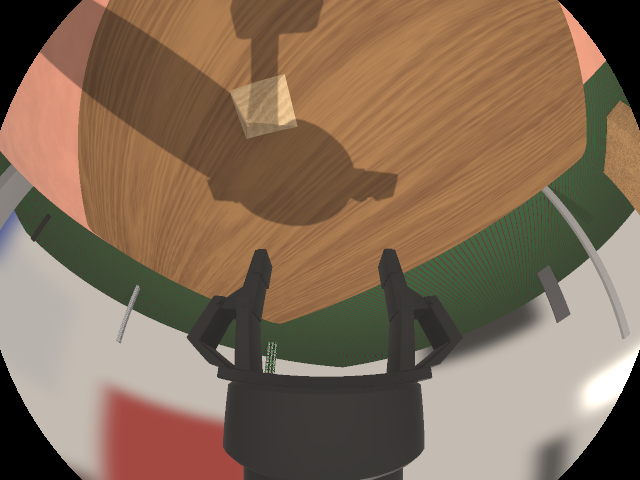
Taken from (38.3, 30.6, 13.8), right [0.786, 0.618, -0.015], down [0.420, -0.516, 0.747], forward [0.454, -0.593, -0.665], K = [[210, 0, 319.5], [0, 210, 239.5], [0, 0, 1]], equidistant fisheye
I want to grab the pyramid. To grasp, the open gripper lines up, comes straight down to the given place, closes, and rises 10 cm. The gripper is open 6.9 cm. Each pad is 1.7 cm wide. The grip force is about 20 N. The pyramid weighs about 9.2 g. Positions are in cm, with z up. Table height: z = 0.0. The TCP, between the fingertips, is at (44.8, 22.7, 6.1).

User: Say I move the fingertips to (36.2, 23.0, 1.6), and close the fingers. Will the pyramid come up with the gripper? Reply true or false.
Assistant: false

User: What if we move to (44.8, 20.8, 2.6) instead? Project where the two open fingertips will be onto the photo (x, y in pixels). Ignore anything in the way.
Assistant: (266, 233) and (354, 233)

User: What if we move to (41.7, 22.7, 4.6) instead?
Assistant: (231, 219) and (342, 217)

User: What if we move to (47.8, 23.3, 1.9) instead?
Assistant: (316, 226) and (400, 226)

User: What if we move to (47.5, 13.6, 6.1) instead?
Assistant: (253, 310) and (323, 312)

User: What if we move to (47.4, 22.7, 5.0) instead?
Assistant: (304, 259) and (399, 258)

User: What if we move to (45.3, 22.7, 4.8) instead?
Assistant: (279, 245) and (382, 245)

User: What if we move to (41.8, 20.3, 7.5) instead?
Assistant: (209, 274) and (318, 278)

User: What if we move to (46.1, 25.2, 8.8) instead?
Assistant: (307, 288) and (437, 283)
